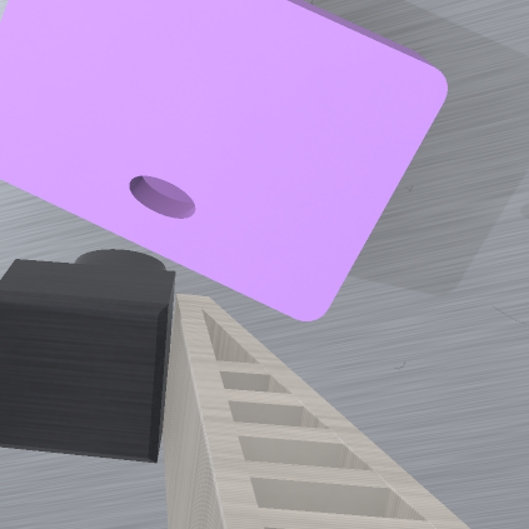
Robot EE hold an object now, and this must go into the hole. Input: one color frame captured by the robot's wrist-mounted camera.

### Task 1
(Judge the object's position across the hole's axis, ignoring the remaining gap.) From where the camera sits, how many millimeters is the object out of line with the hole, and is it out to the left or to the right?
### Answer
3.4 mm, to the right
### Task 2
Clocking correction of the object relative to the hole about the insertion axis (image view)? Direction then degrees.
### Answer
CW 21 deg
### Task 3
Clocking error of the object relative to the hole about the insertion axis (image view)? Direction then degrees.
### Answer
CCW 21 deg
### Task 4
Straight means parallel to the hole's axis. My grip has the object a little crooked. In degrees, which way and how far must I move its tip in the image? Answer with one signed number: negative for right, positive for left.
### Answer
-3°
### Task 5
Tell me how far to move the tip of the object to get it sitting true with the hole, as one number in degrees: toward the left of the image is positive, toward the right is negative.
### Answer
-3°
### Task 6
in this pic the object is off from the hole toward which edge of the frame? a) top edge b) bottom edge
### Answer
a
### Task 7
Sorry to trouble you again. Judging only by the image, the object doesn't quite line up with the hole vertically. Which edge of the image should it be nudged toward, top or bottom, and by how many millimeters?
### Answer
Bottom, 3.9 mm
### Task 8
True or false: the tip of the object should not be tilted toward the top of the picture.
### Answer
True
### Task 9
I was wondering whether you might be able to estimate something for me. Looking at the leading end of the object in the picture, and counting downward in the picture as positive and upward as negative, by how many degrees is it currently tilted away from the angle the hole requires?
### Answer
-2°
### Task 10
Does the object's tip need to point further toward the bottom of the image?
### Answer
Yes
